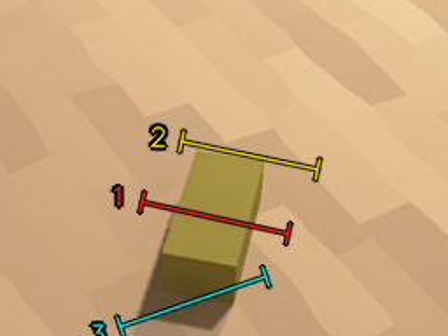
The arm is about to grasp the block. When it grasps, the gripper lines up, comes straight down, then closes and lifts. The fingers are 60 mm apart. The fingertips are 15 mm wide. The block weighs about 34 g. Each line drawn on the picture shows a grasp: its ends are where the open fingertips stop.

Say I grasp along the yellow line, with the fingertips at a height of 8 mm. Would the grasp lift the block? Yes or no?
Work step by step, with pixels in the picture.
Open fingertips: [181, 141] and [317, 169]
Way in: clear.
Between the pads: nothing. They close 9 mm to the side of it.
Answer: No
